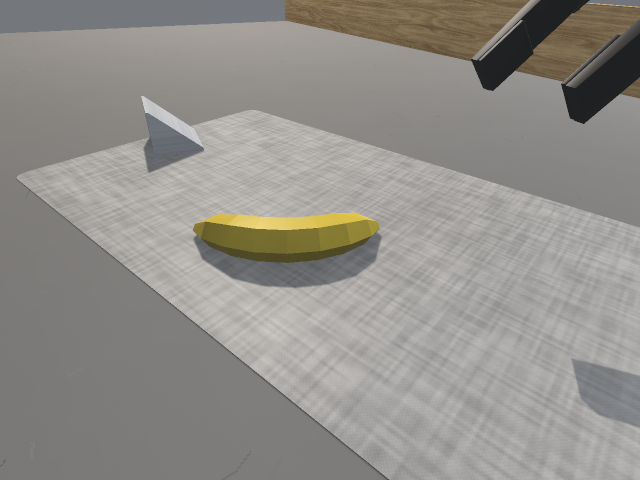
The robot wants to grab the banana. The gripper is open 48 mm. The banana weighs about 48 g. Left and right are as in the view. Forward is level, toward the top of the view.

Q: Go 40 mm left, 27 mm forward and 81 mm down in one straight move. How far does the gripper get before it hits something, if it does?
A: All the way
